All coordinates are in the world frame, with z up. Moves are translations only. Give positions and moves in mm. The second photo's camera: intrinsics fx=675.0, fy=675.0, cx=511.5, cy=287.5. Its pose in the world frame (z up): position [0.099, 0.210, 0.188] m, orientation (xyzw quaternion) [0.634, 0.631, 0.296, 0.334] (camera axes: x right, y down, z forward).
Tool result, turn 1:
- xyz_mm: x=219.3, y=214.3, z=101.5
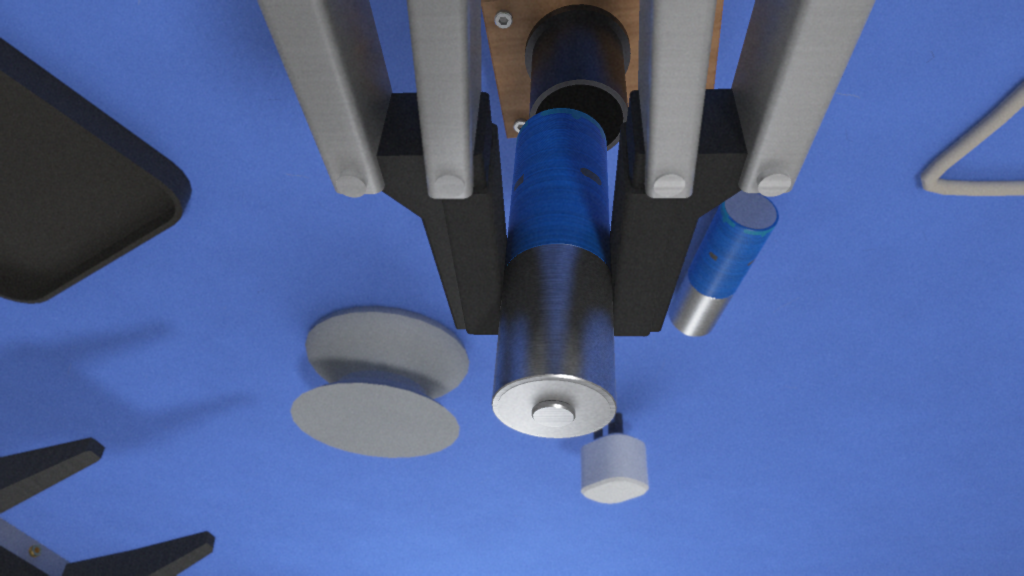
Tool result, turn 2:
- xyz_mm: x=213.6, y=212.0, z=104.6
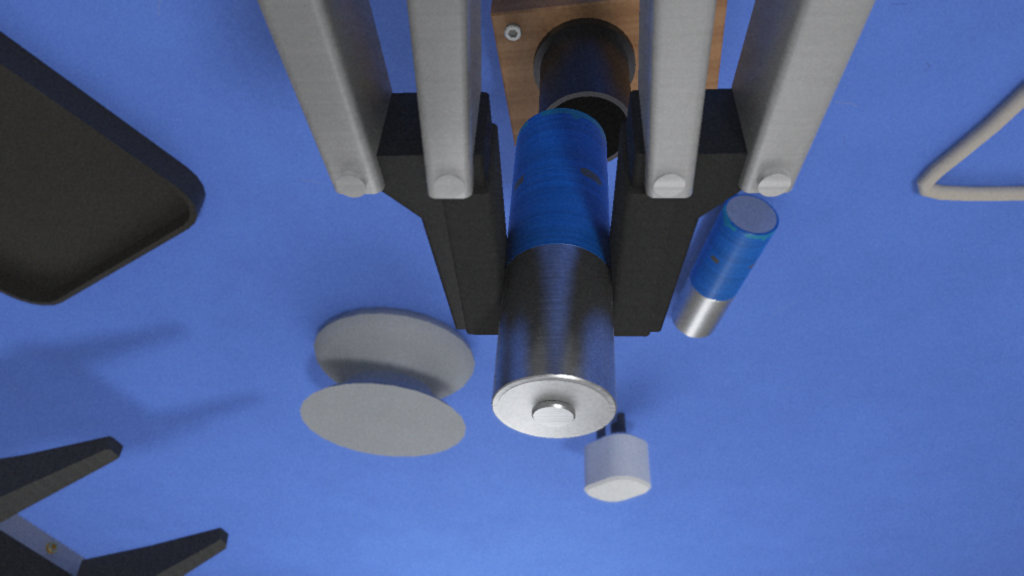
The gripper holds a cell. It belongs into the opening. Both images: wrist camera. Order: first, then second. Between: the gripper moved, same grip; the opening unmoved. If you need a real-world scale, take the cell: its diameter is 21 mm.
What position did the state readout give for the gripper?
x=213.6, y=212.0, z=104.6
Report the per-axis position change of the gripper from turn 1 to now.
x=-5.7, y=-2.3, z=3.1
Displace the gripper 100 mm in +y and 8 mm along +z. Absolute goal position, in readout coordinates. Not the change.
x=213.6, y=312.0, z=112.6
